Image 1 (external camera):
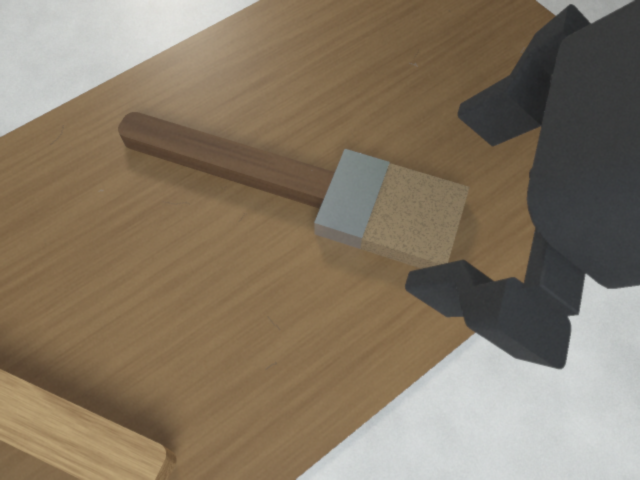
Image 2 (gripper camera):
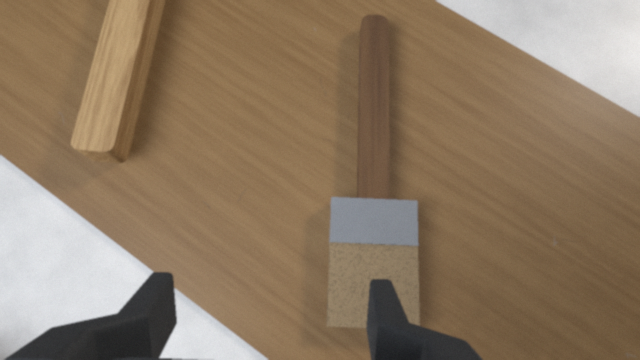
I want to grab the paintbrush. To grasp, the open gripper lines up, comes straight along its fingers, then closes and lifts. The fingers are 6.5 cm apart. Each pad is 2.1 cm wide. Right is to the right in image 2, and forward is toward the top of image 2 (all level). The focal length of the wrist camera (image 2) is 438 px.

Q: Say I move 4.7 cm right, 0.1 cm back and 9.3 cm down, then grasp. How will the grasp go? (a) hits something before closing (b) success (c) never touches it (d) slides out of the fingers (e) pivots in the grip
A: b

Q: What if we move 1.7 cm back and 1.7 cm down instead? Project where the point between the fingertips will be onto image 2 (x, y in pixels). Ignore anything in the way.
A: (274, 352)

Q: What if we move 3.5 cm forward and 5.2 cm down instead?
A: (283, 227)

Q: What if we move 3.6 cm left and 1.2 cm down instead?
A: (175, 303)

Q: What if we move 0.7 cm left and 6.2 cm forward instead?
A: (258, 132)
